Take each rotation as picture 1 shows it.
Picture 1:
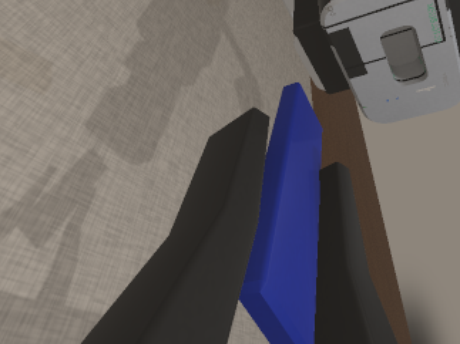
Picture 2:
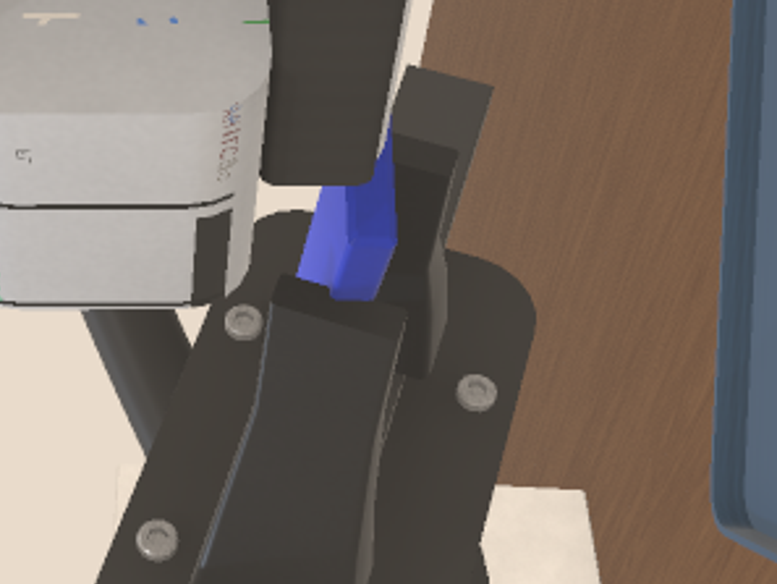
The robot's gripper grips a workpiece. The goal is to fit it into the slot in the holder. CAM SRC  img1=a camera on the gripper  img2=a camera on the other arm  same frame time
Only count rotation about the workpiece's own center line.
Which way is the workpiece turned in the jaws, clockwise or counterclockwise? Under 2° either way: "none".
clockwise
